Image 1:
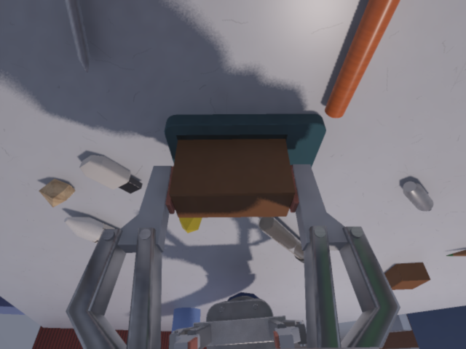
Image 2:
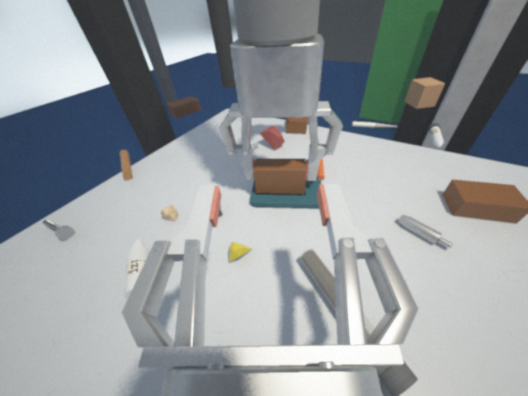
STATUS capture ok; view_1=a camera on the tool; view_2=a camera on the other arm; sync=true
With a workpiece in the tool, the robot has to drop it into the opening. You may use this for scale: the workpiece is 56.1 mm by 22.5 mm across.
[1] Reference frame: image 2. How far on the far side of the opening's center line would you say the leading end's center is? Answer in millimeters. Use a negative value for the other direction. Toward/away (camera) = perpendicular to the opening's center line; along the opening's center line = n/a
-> -1
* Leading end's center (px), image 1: (231, 152)
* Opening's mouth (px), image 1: (232, 150)
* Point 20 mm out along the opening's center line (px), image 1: (232, 179)
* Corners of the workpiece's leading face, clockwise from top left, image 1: (179, 139), (283, 138), (278, 163), (185, 164)
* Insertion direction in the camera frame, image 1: [-0.01, -0.81, 0.59]
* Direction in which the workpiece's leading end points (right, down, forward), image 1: [-0.01, -0.80, 0.59]
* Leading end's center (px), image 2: (280, 187)
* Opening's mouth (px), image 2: (280, 188)
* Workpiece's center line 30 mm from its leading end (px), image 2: (280, 167)
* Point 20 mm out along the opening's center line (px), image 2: (280, 174)
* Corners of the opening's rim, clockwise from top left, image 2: (258, 181), (304, 181), (305, 195), (255, 194)
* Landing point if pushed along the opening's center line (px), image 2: (280, 188)
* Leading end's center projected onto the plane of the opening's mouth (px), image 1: (231, 151)
